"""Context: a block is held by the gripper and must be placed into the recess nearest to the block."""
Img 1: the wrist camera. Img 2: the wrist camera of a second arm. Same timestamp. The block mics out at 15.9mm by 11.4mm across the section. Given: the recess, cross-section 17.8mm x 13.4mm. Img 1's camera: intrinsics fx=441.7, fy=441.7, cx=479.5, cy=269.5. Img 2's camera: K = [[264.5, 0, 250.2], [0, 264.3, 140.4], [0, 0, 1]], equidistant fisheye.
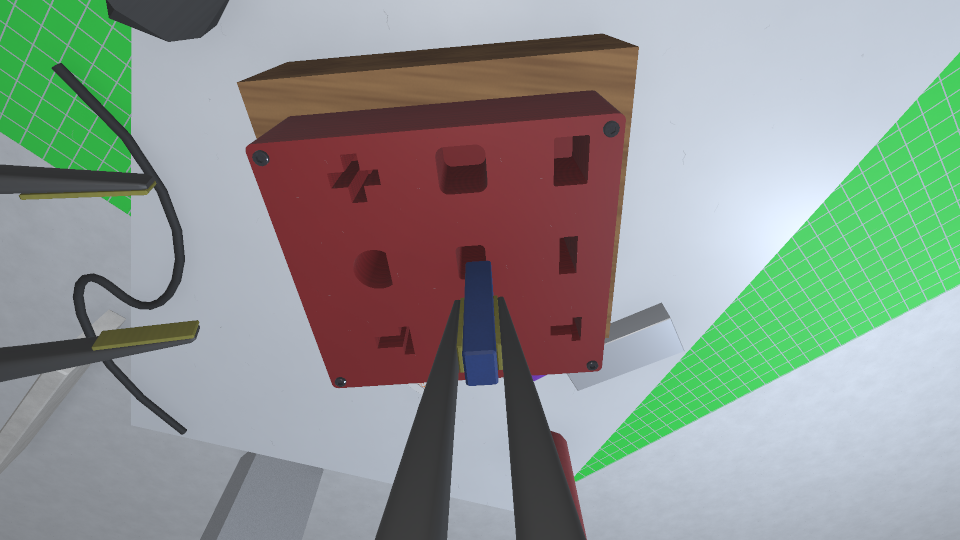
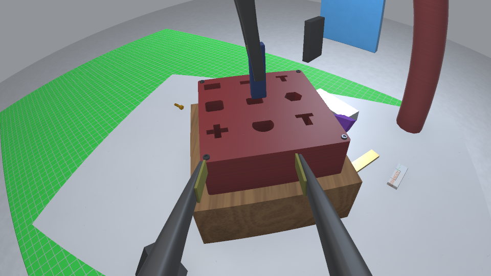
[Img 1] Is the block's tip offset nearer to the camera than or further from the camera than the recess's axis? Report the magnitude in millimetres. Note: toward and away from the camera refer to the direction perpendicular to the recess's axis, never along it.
further, 4.7 mm
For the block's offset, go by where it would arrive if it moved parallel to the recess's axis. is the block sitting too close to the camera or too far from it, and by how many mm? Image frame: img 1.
too far from the camera, 4.7 mm
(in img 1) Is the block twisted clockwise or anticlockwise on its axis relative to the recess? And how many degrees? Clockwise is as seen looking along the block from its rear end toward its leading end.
0 degrees
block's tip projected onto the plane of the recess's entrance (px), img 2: (258, 98)
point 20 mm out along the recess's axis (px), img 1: (471, 288)
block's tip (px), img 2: (258, 96)
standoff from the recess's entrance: 3.3 mm
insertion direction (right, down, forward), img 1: [-0.01, -0.54, 0.84]
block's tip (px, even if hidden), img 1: (479, 275)
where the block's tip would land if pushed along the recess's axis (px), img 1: (479, 271)
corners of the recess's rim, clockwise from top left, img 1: (454, 246), (484, 244), (487, 277), (459, 280)
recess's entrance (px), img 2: (254, 100)
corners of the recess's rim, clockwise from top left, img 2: (245, 98), (261, 96), (263, 103), (247, 105)
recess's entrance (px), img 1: (471, 262)
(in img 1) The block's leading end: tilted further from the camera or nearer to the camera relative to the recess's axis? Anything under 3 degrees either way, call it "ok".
ok
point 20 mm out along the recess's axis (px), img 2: (254, 84)
